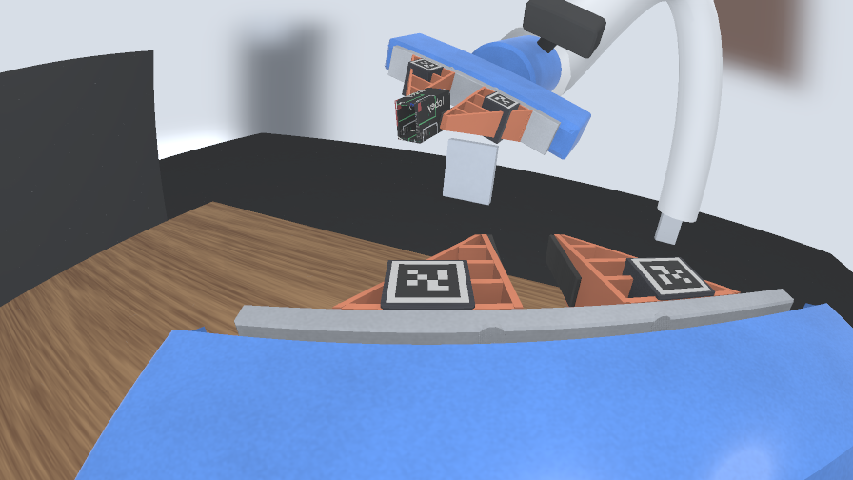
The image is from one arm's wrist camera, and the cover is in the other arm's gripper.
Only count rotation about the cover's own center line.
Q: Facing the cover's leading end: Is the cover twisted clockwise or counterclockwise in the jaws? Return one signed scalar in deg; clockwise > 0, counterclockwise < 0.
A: -18
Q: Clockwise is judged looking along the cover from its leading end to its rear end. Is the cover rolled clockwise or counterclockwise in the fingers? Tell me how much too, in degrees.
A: counterclockwise, 18°
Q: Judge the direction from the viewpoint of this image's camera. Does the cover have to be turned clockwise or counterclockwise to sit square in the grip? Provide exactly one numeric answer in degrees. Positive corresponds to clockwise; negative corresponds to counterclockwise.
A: 18
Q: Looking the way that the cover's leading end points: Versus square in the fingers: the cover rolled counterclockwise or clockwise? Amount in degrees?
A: clockwise, 18°
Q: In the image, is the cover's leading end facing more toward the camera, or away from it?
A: toward
